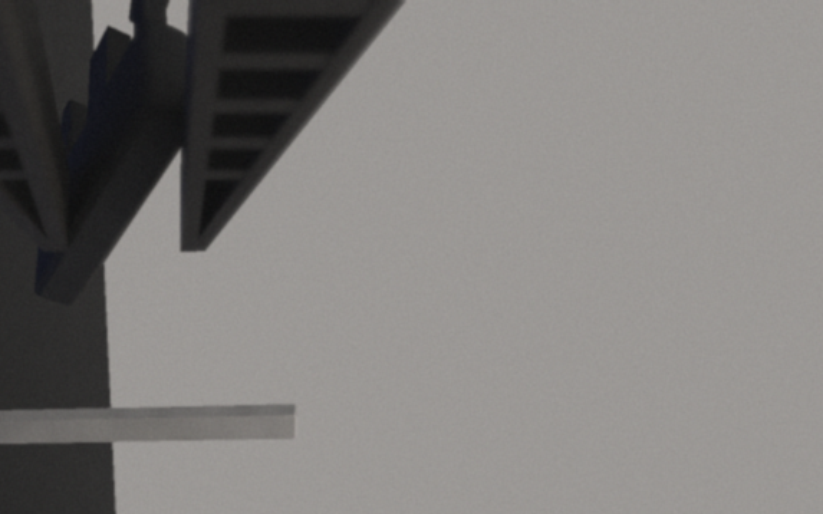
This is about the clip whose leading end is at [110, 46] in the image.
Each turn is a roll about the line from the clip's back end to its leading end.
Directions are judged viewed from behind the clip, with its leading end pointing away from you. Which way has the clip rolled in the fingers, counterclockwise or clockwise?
clockwise
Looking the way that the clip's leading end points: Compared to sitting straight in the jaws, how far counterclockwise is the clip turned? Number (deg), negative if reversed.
-27.7
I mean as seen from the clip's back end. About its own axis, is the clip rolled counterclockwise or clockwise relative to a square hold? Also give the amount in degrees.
27.7 degrees clockwise
